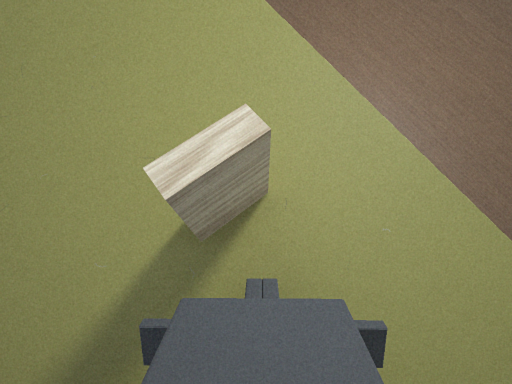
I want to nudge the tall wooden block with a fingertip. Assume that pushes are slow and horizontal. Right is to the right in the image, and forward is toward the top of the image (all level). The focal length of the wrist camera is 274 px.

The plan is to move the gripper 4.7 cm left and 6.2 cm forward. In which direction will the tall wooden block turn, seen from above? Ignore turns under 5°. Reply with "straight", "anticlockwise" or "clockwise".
clockwise
